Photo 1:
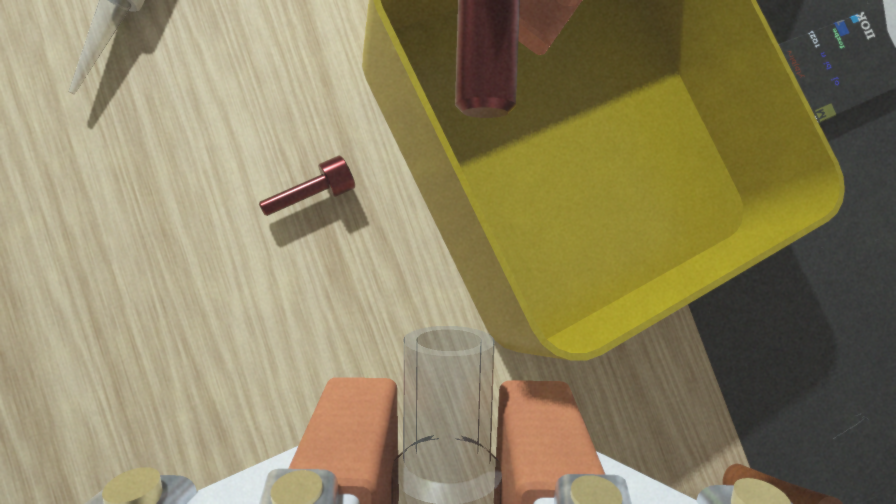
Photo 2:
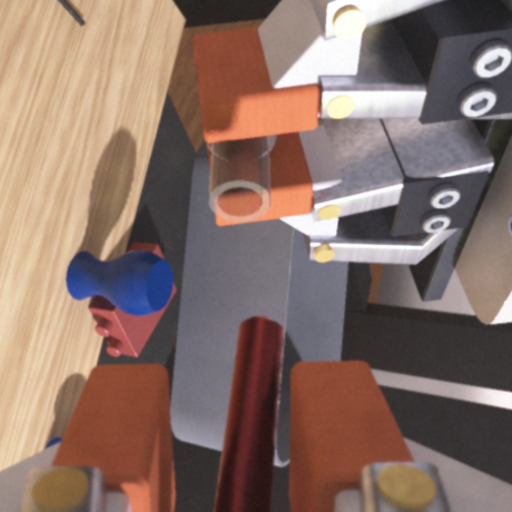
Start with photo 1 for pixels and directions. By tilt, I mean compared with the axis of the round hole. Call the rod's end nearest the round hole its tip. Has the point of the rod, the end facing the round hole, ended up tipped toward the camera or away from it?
Toward the camera
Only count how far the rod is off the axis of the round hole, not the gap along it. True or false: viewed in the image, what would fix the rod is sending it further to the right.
False
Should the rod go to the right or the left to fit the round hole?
It should go to the left.
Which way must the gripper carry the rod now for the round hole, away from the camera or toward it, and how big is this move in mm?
Away from the camera, 3.5 mm.
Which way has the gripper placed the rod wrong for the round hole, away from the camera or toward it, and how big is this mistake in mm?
Toward the camera, 3.5 mm.
